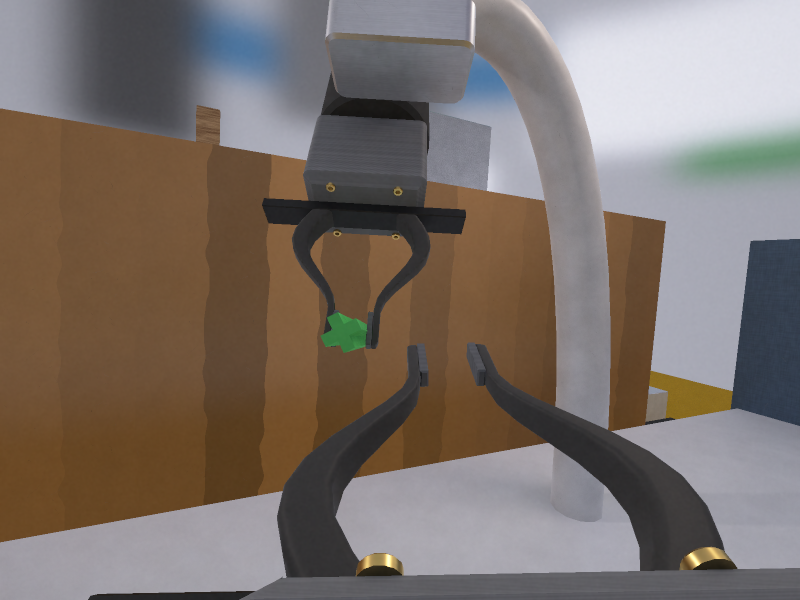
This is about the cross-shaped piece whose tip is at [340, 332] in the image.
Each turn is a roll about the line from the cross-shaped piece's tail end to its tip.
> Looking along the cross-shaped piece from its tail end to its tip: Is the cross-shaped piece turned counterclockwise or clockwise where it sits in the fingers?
Clockwise
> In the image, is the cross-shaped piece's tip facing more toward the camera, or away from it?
Toward
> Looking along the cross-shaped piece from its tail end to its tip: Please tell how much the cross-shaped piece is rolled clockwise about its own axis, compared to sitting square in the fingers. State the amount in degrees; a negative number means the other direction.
29
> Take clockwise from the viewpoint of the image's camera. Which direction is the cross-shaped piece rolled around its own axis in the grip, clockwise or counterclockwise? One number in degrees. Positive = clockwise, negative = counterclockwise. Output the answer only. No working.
-29
